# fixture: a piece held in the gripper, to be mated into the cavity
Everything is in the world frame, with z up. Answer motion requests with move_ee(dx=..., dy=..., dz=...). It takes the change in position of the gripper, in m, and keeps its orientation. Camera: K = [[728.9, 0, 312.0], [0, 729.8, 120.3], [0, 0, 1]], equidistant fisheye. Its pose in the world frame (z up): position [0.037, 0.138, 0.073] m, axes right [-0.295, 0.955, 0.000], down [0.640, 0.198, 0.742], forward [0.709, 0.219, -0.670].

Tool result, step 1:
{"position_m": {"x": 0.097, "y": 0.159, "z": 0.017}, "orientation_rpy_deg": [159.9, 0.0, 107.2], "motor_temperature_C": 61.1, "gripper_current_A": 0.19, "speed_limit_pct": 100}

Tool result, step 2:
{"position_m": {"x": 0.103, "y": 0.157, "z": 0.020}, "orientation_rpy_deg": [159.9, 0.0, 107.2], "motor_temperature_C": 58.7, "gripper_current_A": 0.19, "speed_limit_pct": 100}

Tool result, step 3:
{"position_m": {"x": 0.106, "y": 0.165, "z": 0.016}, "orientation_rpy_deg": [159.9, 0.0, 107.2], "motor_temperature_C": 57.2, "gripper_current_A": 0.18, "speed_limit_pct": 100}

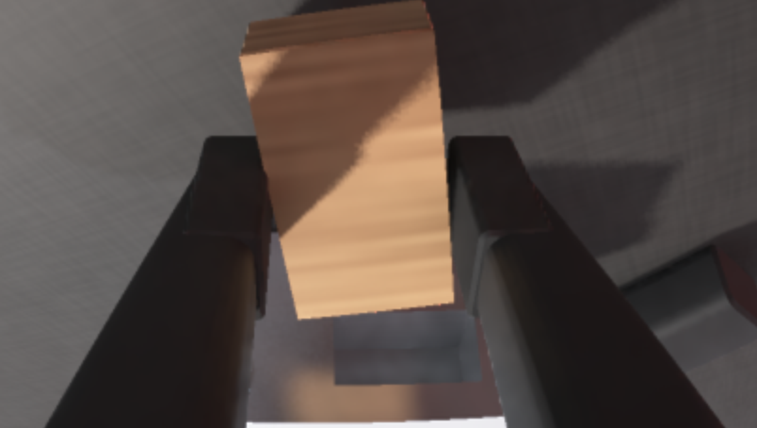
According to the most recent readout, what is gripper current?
0.18 A
